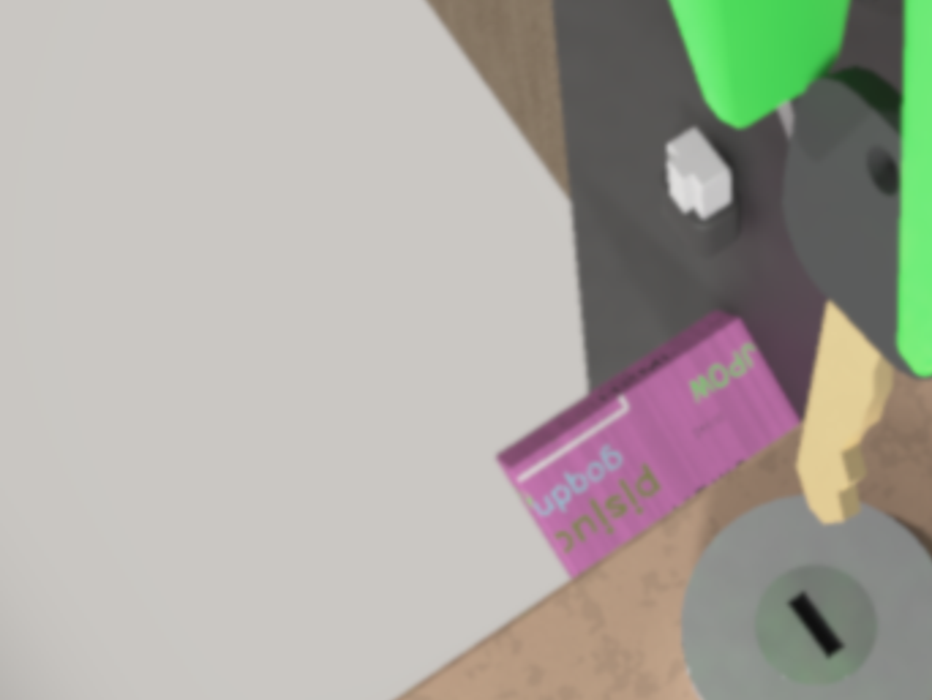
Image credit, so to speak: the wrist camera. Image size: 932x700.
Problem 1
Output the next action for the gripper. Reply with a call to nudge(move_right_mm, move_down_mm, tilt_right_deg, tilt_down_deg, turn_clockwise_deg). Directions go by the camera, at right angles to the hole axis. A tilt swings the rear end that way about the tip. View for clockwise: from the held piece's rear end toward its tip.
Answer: nudge(-0.1, -0.1, -7, 20, -1)
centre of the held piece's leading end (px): (825, 510)
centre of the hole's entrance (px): (815, 624)
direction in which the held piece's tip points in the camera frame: [-0.09, 0.69, 0.72]
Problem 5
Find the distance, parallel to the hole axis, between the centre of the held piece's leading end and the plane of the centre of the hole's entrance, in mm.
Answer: Can't tell exactly when looking along the axis: roughly 22 to 46 mm. A look from the side would settle it.
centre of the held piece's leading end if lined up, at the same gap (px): (824, 509)
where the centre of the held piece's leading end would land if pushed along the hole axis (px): (816, 625)
